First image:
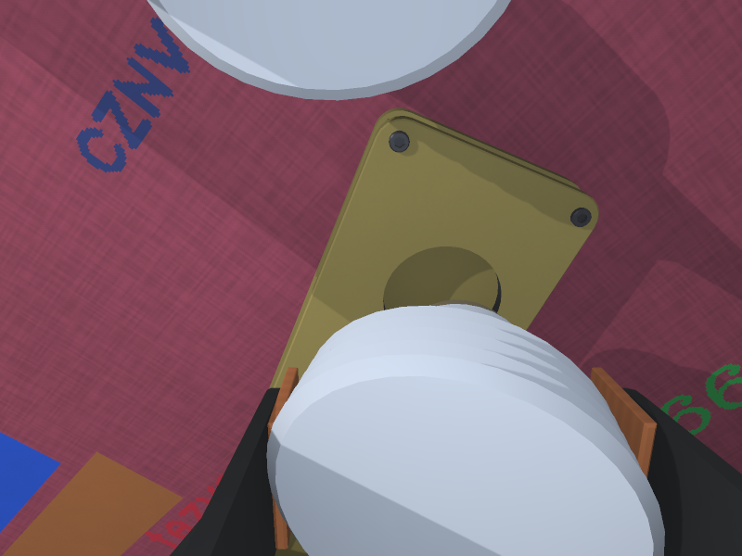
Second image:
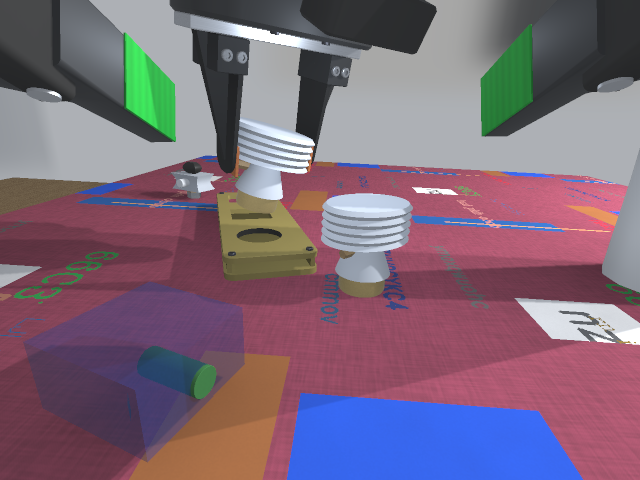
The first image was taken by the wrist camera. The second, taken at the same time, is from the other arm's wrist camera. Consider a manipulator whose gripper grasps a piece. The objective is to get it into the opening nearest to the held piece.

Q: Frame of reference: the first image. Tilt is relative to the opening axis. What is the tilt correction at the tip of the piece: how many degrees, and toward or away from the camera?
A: 13° toward the camera
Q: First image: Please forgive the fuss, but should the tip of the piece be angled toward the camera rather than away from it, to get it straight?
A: Yes
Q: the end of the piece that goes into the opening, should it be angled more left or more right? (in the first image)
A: left
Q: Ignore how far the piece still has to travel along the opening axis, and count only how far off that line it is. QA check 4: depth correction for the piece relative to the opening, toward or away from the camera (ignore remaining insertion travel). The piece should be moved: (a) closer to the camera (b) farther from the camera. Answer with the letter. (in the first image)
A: a
